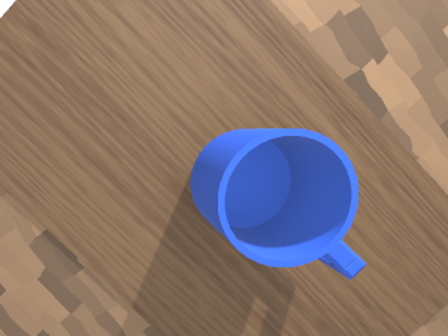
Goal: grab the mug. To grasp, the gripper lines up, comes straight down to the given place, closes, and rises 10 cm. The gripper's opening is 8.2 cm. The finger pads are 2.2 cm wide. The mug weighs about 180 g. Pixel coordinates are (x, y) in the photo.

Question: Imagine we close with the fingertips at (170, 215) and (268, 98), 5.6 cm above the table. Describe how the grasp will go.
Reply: It slips out as the fingers close.
